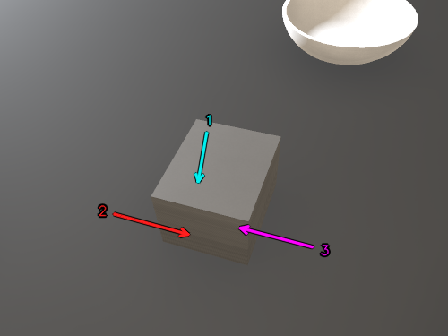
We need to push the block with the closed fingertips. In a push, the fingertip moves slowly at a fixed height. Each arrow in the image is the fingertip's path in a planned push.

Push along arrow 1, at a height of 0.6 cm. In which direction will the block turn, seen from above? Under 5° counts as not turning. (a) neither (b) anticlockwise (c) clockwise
b
